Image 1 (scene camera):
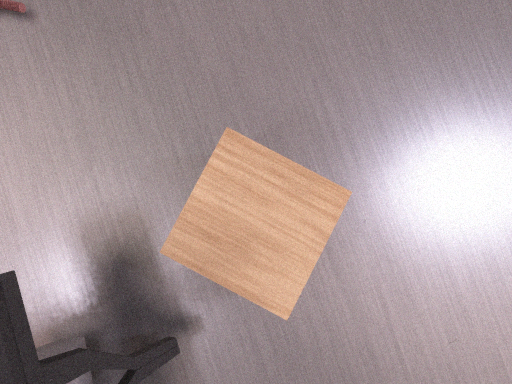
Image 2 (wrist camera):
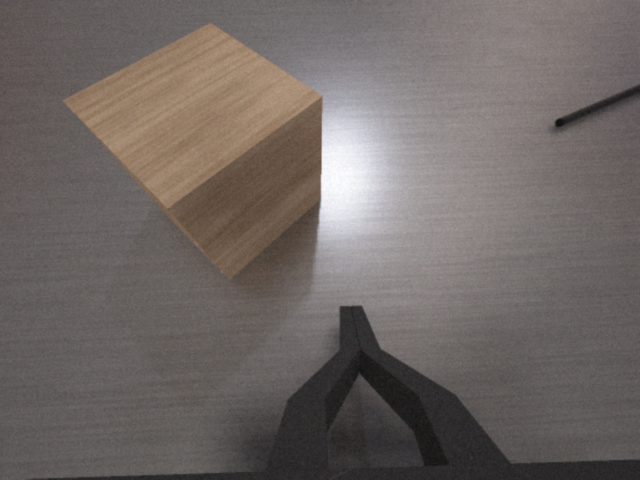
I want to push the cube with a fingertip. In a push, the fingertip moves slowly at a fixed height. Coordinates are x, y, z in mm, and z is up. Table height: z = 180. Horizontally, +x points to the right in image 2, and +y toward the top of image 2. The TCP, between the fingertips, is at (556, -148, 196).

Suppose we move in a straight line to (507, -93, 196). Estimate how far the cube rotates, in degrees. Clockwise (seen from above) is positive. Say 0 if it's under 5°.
0
